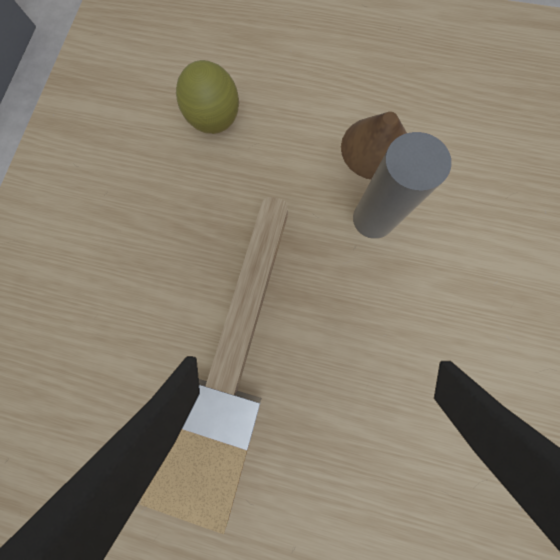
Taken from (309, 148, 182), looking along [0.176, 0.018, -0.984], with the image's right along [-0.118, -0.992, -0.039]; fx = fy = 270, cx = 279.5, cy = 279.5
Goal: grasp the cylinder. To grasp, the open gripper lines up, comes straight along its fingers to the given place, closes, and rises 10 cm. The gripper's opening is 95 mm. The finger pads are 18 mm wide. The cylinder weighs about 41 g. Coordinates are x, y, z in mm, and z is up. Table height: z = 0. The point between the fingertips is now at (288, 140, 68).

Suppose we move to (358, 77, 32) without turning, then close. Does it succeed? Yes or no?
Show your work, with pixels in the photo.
Open fingertips: (319, 225) and (488, 225)
Their height above the table: 32 mm
Way in: clear.
The fingers overlap it by 12 mm from their tips.
They meet a corner or a slope.
That's too steep for friction to hold.
Answer: No
